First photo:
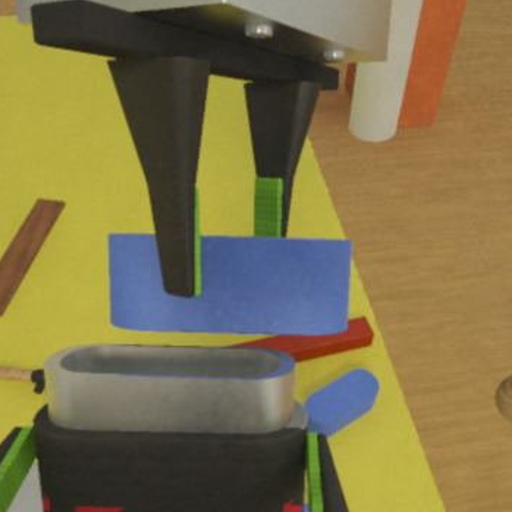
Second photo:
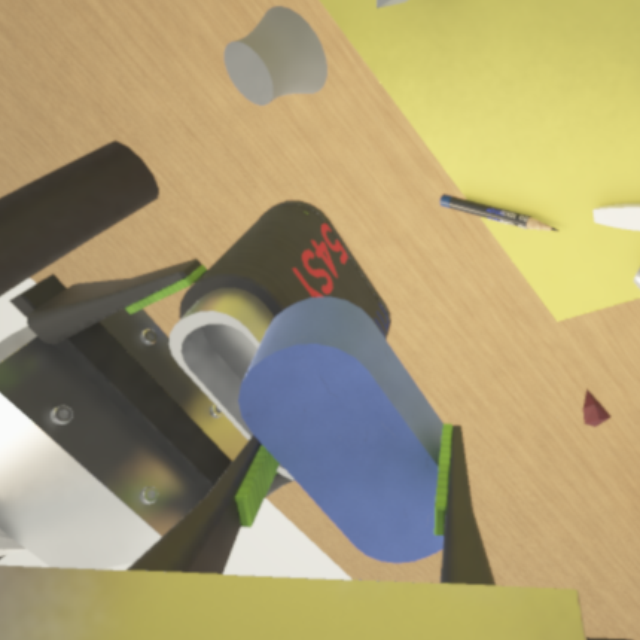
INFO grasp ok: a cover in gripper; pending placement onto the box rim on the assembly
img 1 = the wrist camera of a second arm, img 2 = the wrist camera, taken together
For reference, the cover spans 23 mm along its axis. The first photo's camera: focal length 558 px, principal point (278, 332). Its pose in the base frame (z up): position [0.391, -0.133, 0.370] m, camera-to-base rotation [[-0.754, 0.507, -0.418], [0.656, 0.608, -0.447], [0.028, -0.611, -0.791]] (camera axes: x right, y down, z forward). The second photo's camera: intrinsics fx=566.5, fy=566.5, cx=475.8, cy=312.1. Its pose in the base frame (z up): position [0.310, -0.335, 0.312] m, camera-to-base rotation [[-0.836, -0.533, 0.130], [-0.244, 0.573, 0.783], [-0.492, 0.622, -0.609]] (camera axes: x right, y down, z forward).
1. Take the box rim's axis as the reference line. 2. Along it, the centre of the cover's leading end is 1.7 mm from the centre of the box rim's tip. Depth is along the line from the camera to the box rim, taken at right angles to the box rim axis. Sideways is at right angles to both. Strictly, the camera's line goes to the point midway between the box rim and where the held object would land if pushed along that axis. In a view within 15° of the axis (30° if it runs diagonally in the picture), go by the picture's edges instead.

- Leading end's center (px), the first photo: (230, 324)
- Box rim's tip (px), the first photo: (172, 360)
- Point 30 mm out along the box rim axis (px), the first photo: (167, 224)
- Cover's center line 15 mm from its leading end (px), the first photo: (231, 266)
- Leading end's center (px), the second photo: (366, 404)
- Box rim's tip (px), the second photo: (262, 404)
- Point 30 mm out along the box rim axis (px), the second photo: (214, 496)
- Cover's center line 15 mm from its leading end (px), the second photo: (363, 442)
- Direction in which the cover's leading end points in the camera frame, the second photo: [-0.12, -0.42, 0.90]
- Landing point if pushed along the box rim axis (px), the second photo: (367, 400)
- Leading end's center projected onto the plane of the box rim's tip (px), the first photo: (230, 330)
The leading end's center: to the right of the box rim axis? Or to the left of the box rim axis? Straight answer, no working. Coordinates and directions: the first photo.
Right
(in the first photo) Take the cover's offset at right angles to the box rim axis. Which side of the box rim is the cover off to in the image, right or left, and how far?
Right, 14 mm
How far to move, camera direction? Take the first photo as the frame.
22 mm toward the camera.
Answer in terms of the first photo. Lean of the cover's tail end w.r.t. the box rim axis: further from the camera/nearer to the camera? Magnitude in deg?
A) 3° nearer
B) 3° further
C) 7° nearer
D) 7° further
D
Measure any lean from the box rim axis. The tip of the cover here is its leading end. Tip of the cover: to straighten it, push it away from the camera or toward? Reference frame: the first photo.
Away
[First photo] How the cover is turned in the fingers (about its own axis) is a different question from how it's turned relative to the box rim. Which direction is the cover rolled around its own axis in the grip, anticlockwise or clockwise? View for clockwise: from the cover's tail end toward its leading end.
Anticlockwise
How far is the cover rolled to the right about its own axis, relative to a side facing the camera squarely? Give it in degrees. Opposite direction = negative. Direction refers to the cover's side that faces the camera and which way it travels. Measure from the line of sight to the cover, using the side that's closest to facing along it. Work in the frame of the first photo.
-4
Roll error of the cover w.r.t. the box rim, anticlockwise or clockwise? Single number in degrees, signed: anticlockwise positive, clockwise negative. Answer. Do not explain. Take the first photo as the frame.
0
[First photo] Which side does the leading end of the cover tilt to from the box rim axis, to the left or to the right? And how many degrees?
1° left
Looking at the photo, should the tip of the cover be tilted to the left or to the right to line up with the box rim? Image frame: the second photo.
To the right.
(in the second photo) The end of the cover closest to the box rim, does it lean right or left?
It leans left.
